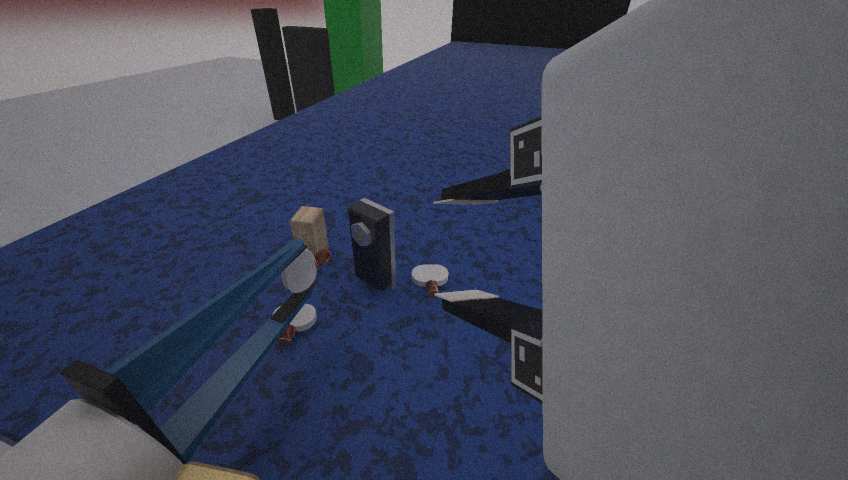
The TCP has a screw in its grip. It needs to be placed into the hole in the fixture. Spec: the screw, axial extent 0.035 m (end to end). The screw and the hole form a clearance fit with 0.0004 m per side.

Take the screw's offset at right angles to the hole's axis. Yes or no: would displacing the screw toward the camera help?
Yes
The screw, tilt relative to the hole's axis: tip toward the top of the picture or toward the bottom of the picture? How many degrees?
down, 2°
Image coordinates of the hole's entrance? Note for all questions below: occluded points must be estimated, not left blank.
(359, 235)
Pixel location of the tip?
(327, 254)
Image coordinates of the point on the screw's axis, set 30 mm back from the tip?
(290, 274)
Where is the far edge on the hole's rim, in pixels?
(356, 237)
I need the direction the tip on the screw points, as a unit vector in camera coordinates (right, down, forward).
[0.62, -0.40, 0.68]
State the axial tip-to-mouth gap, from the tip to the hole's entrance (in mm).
26.6 mm
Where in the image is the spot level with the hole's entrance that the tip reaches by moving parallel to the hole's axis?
(355, 237)
